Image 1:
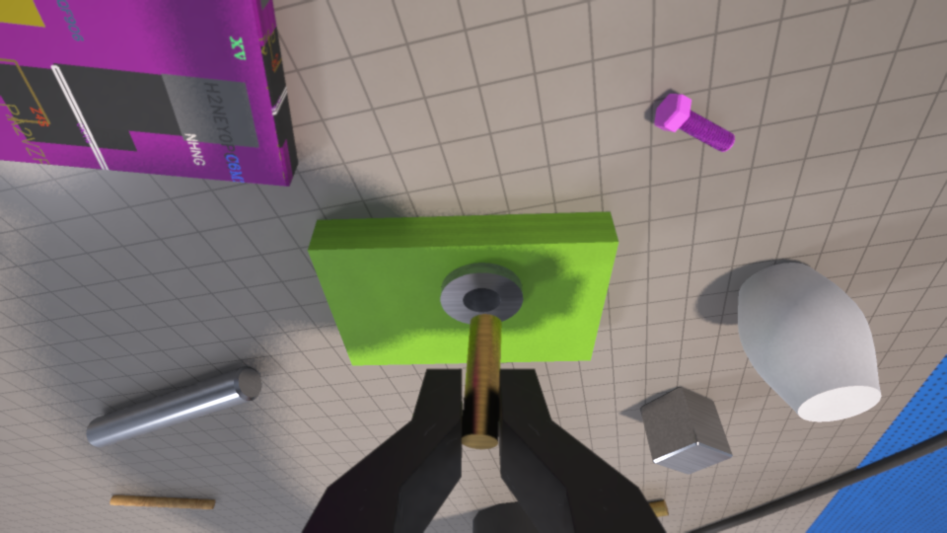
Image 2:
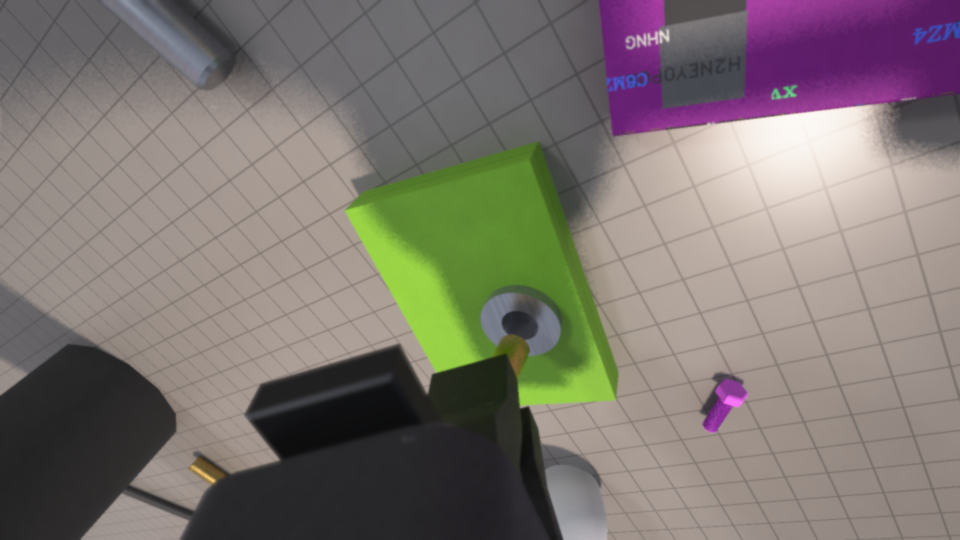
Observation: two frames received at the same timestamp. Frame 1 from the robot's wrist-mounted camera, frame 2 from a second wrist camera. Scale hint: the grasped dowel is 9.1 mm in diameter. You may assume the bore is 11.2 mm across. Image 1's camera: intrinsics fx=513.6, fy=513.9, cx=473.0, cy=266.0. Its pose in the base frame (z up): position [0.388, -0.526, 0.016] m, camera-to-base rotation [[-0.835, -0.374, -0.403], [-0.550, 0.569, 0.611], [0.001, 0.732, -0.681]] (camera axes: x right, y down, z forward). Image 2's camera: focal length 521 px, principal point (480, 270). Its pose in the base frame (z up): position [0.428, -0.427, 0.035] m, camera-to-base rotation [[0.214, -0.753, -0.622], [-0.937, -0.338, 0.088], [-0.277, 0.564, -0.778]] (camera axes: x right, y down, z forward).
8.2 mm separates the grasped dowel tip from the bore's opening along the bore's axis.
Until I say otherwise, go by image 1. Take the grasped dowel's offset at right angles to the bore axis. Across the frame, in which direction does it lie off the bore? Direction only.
right
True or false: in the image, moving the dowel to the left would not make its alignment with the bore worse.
True
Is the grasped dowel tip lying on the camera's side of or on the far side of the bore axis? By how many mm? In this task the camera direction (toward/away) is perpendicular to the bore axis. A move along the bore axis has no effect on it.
0.1 mm to the far side
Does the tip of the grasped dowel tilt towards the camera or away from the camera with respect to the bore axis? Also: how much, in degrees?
3° towards
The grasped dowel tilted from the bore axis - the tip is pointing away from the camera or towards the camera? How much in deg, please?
3° towards
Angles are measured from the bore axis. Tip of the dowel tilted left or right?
Right
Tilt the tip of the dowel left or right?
Left
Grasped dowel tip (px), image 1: (485, 323)
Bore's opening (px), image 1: (481, 300)
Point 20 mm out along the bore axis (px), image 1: (482, 358)
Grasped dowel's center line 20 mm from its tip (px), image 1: (482, 388)
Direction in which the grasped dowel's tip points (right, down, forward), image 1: [0.06, -0.76, 0.65]
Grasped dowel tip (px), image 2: (514, 347)
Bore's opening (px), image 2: (519, 325)
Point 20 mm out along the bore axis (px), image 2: (503, 374)
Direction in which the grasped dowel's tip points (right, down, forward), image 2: [0.34, -0.52, 0.79]
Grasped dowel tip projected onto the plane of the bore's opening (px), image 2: (520, 328)
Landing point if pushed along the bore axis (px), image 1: (485, 300)
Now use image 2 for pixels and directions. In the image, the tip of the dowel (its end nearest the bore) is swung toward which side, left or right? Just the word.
right
